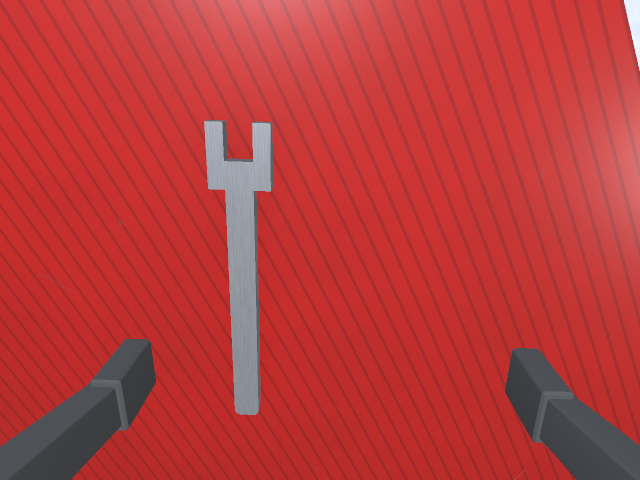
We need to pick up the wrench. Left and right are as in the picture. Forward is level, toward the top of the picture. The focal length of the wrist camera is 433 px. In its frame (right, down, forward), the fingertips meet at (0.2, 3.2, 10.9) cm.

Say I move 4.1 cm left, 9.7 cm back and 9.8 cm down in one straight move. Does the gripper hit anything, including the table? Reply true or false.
false

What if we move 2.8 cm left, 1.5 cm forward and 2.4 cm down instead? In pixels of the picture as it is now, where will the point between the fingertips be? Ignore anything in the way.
(236, 269)

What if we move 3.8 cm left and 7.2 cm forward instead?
(140, 55)

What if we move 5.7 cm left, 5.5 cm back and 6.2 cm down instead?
(197, 384)

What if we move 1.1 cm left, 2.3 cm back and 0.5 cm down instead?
(288, 423)

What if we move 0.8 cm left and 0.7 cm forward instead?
(297, 341)
